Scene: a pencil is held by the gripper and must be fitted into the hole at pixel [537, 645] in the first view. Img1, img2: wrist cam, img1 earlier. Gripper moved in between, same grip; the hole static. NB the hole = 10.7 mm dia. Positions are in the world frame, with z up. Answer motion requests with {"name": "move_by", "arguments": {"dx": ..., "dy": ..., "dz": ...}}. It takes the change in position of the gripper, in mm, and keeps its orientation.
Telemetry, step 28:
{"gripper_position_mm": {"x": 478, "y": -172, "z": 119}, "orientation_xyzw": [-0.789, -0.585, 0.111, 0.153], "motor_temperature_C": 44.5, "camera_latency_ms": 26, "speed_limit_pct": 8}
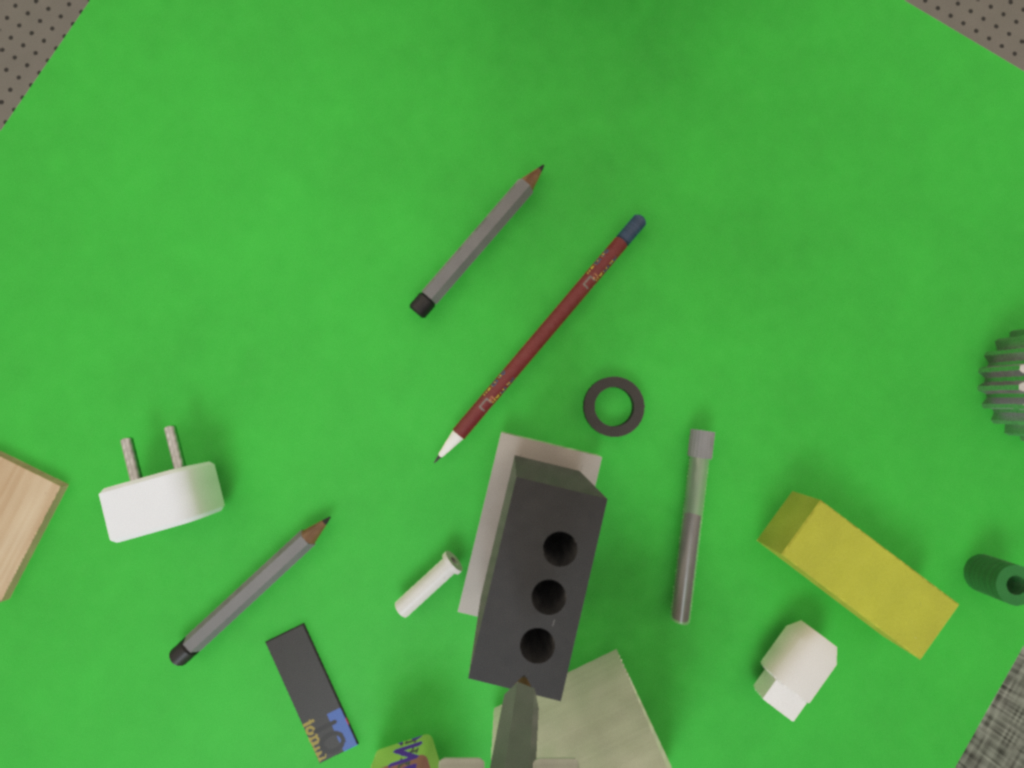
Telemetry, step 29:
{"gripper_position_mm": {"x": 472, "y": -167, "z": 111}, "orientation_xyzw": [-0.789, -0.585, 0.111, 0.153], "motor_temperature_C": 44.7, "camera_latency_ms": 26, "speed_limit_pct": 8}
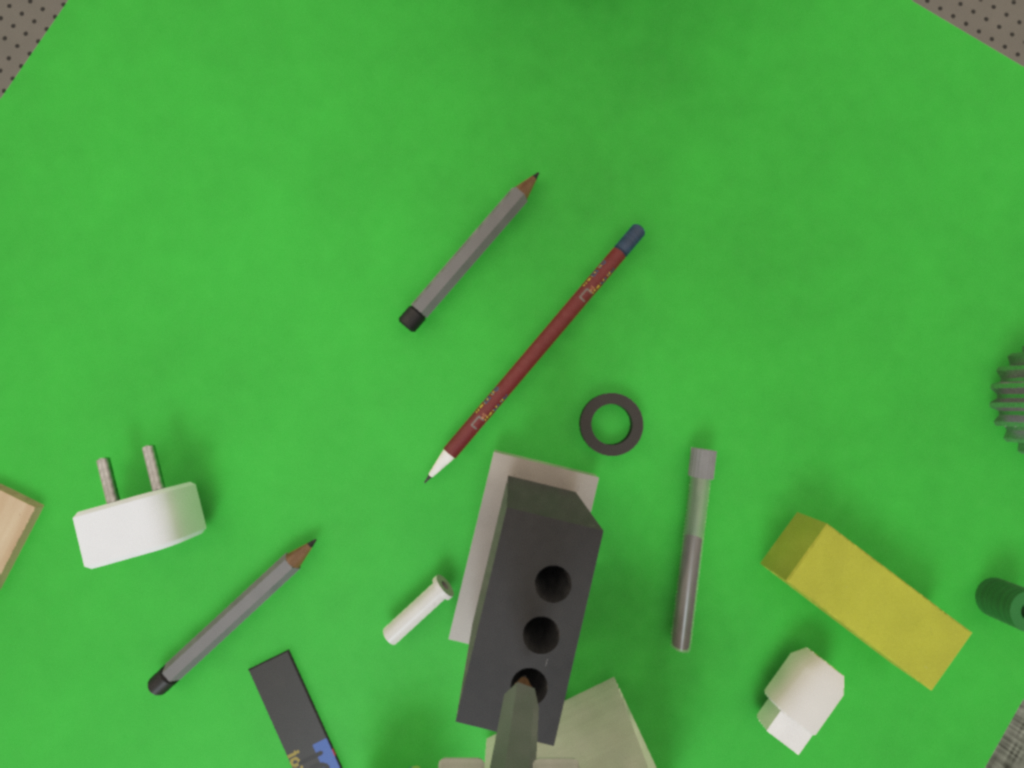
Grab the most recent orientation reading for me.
[-0.789, -0.585, 0.111, 0.153]
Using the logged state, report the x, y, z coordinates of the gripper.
{"x": 472, "y": -167, "z": 111}
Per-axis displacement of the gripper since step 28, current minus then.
{"x": -6, "y": 5, "z": -8}
